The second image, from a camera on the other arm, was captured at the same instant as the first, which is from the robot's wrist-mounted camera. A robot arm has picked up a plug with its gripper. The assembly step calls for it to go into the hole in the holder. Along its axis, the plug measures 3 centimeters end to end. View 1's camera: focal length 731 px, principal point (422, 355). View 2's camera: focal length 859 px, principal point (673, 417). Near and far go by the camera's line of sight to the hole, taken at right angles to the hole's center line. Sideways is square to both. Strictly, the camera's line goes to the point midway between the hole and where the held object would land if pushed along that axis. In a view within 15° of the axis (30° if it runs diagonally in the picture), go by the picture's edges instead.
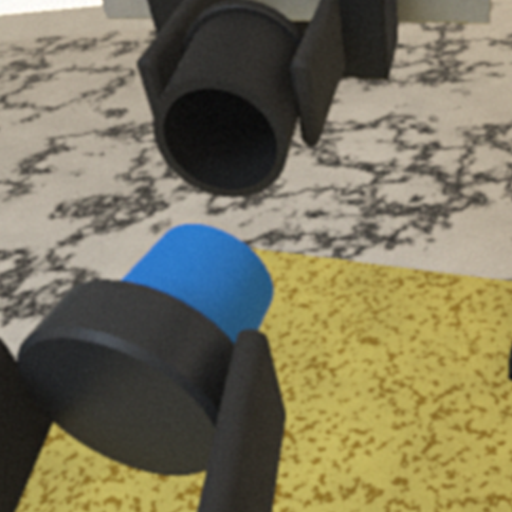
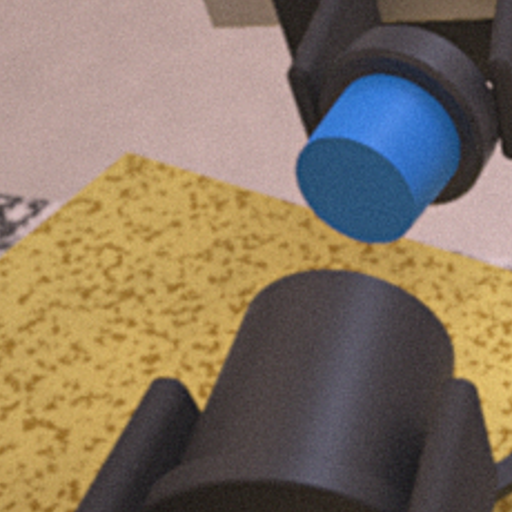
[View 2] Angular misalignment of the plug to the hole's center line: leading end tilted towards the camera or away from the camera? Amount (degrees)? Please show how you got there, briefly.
Leading end at (355, 193)
30 mm back along its center line: (422, 105)
If it were straight, that would be at (386, 105)
The difference has a component of 15.5 px towards the camera
At about 4.77 px/mm, that's 15.5 / 4.77 = 3.2 mm
Its tail end leans asin(3.2 / 30) = 6° that way, so its leading end points away from the camera
Answer: away, 6°
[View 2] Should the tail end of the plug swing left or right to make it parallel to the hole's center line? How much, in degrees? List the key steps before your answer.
Leading end at (355, 193)
30 mm back along its center line: (422, 105)
If it were straight, that would be at (386, 105)
The difference has a component of 34.9 px right
At about 5.78 px/mm, that's 34.9 / 5.78 = 6.0 mm
Its tail end leans asin(6.0 / 30) = 12° that way, so its leading end points left
Answer: left, 12°
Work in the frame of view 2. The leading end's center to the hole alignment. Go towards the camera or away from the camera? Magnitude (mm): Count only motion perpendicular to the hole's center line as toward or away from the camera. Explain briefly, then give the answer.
View 2: leading end at (355, 193), hole at (351, 350)
View 1: leading end at (215, 274), hole at (221, 141)
Let g be the gap along the axis, d the offset away from view 2's camera, and s the offset to the right in view 2
s ≈ -6.0 mm
In view 2 it looks 25.1 mm out along the axis: 0.7 g - 0.71 d - 0.02 s = 25.1
In view 1 it looks 19.9 mm out along the axis: 0.56 g + 0.44 d + 0.7 s = 19.9
Solving: g = 39.8 mm, d = 4.1 mm
Answer: towards, 4.1 mm
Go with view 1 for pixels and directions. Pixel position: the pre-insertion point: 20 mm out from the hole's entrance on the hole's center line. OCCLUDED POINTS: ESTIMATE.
(198, 199)
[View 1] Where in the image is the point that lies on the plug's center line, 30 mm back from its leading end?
(120, 413)
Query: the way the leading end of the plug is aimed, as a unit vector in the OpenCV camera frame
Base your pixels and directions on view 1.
[0.25, -0.71, 0.66]
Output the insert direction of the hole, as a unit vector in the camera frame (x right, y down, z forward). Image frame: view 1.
[0.02, -0.73, 0.69]
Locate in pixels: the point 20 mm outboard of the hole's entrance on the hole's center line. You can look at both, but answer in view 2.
(377, 259)
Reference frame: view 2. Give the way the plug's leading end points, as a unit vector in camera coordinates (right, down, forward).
[-0.17, 0.72, -0.67]
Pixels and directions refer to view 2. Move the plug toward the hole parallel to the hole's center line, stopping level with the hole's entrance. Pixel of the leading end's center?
(298, 358)
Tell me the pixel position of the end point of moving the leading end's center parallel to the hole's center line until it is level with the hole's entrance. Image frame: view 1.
(257, 145)
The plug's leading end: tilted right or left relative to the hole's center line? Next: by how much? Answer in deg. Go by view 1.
right, 12°
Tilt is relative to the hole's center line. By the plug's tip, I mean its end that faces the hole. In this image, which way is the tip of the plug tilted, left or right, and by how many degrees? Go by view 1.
Right, 12 degrees
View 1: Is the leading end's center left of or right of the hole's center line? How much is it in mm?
right, 6.9 mm
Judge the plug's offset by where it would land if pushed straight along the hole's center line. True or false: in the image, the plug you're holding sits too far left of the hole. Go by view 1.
False
